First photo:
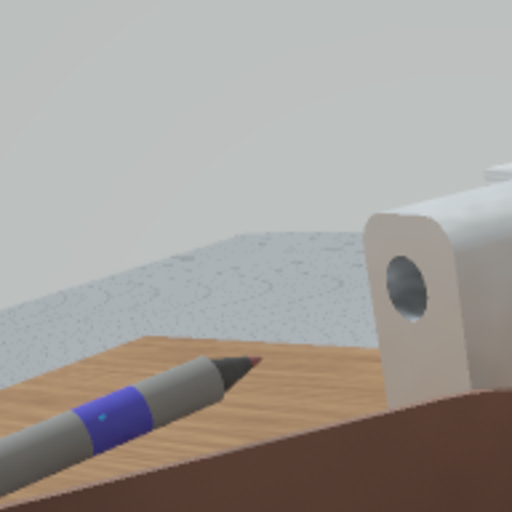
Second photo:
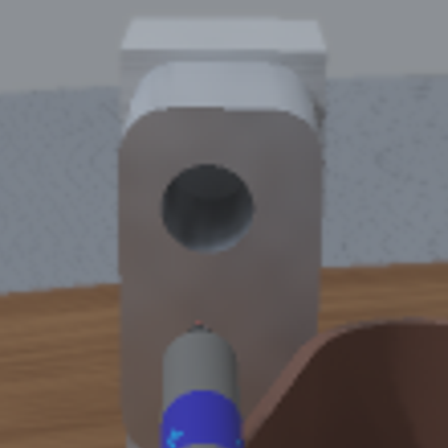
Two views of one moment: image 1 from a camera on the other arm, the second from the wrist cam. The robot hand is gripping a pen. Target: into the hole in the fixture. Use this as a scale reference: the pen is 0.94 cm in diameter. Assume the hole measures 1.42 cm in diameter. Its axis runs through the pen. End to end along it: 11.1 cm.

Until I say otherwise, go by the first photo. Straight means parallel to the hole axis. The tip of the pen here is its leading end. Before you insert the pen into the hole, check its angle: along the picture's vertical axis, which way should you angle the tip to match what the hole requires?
Down
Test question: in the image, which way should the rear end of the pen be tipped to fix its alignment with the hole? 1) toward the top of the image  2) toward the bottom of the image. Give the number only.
1
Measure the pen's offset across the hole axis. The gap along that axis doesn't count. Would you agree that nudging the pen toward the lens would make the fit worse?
No
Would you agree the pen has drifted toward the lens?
No
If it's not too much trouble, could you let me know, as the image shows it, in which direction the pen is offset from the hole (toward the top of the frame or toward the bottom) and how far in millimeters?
Toward the bottom of the frame, 4.8 mm
